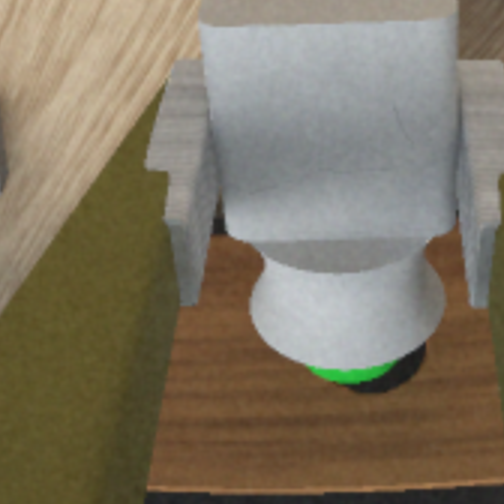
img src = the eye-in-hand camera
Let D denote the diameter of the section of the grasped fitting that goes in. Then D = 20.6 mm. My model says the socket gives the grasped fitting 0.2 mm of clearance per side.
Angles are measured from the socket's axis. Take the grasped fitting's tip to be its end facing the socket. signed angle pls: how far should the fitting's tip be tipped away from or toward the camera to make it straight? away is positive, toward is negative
+12°

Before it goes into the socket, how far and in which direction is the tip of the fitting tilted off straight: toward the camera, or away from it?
12° toward the camera

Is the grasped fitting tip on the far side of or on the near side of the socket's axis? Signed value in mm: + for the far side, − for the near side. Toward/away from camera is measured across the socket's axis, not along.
-4.6

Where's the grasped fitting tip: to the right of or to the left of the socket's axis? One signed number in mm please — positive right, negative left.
-4.1

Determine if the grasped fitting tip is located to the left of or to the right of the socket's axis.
Left

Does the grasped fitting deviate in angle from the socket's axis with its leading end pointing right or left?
Left

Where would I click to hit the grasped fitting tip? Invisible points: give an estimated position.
(350, 344)

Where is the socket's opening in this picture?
(373, 345)

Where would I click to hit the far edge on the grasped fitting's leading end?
(337, 311)

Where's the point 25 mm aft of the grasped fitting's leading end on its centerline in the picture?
(344, 247)

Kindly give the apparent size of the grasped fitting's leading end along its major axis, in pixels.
103 px

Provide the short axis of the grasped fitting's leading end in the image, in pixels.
73 px

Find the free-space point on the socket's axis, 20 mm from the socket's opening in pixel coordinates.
(357, 294)

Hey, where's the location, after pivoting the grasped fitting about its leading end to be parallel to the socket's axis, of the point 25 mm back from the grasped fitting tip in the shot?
(325, 274)

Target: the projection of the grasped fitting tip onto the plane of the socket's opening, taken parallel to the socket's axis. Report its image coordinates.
(359, 370)
